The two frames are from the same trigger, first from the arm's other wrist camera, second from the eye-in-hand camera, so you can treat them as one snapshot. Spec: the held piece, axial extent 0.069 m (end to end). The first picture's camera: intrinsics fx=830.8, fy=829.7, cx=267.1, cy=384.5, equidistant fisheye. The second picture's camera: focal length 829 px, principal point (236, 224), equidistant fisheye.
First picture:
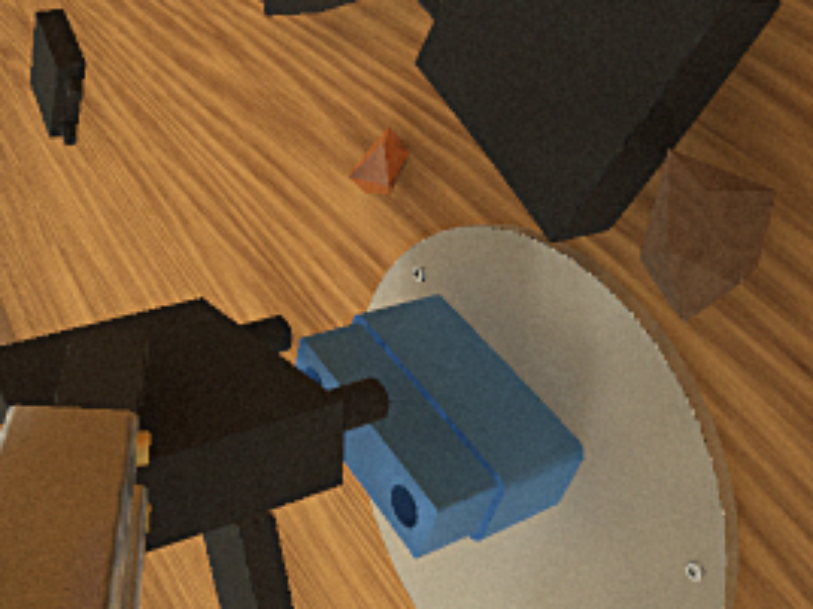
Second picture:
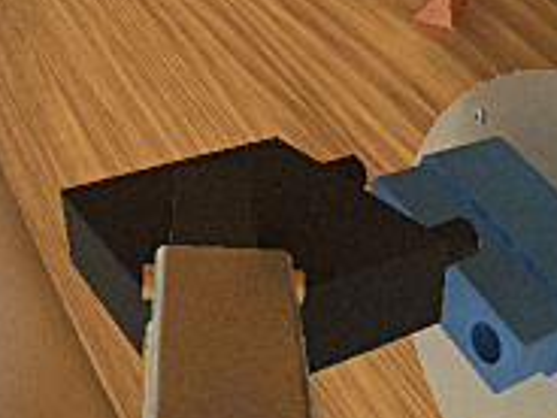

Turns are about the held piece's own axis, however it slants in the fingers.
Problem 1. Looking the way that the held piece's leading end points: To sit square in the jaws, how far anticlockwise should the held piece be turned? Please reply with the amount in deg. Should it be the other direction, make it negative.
-16
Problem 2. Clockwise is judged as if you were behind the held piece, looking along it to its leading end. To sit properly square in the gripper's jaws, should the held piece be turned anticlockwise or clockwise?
clockwise
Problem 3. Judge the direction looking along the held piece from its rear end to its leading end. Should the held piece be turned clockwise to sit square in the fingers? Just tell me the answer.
yes
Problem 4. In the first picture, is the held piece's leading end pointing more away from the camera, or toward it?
away
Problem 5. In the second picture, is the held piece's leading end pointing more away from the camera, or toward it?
away
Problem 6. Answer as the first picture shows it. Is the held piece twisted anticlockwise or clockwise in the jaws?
anticlockwise
